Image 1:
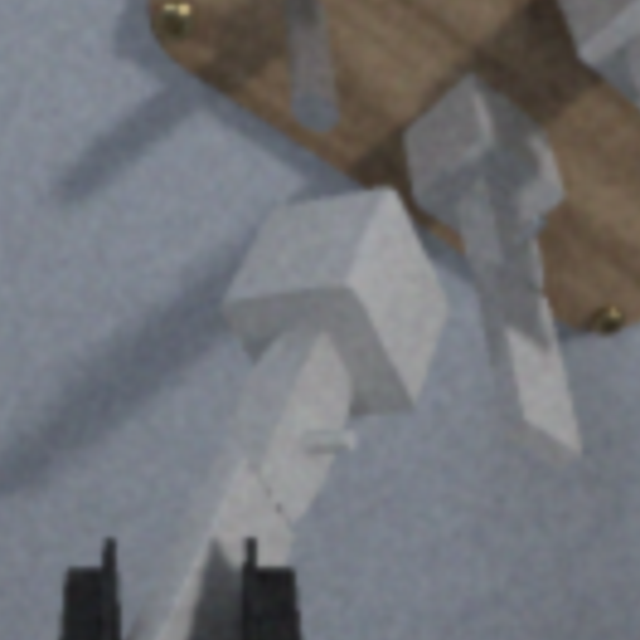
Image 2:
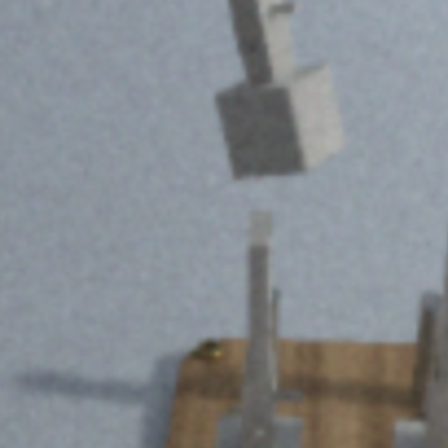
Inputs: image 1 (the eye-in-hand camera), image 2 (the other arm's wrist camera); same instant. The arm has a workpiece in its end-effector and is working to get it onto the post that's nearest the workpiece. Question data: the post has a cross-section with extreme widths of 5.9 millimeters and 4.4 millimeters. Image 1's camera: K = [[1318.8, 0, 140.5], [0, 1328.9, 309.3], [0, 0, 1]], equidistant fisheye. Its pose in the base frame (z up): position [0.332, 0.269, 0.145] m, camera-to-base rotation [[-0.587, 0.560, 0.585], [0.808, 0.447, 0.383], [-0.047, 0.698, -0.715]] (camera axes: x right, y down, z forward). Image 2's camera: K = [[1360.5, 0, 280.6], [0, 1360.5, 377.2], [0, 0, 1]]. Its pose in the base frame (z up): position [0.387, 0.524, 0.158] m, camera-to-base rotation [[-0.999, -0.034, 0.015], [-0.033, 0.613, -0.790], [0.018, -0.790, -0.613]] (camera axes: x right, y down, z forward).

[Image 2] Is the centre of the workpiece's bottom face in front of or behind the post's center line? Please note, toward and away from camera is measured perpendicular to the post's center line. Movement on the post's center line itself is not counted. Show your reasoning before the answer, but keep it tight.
Image 2: leading end at [290, 162], post at [266, 295]
Image 1: leading end at [360, 258], post at [315, 113]
Let g be the gap along the axis, d the offset away from image 2's camera, and s the offset to the right in image 2
s ≈ 3.4 mm
In image 2 it looks 21.2 mm out along the axis: 0.83 g + 0.56 d - 0.01 s = 21.2
In image 1 it looks 14.0 mm out along the axis: 0.59 g - 0.56 d - 0.58 s = 14.0
Solving: g = 26.2 mm, d = -0.9 mm
Final answer: in front

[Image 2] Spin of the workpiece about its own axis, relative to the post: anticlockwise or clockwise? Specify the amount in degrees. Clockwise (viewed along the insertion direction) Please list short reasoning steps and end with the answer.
Across its leading end, its midline runs from [253, 166] to [327, 159]
Matched to the post, that would run from [248, 170] to [331, 154]
So it's rolled about 23° clockwise
Final answer: clockwise, 23°

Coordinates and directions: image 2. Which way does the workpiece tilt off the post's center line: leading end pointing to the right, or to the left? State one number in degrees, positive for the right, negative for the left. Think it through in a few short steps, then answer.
Leading end at [290, 162]
20 mm back along its center line: [263, 37]
If it were straight, that would be at [293, 45]
The difference has a component of 29.4 px to the left
At about 6.54 px/mm, that's 29.4 / 6.54 = 4.5 mm
Its rear end leans asin(4.5 / 20) = 13° that way, so its leading end points to the right
Final answer: 13

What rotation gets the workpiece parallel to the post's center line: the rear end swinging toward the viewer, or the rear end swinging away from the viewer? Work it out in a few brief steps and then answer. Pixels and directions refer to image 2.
If it were straight, the workpiece would be seen about 61° from end-on
It's seen about 77° from end-on
Its rear end leans 77 - 61 = 16° away from the viewer, so its leading end points toward the viewer
Final answer: toward

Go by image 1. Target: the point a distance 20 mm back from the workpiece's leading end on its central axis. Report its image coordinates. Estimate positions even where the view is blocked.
[294, 410]

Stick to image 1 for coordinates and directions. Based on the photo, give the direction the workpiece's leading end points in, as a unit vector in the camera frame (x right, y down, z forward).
[0.39, -0.67, 0.63]

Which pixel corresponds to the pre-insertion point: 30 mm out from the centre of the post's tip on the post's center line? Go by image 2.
[269, 139]

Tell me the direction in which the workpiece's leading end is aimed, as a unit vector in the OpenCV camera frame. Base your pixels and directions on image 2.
[0.21, 0.91, 0.37]

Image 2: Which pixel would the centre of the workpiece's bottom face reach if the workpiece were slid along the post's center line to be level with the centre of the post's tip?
[286, 298]

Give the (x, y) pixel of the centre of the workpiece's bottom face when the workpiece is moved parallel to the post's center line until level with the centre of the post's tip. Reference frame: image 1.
[341, 97]
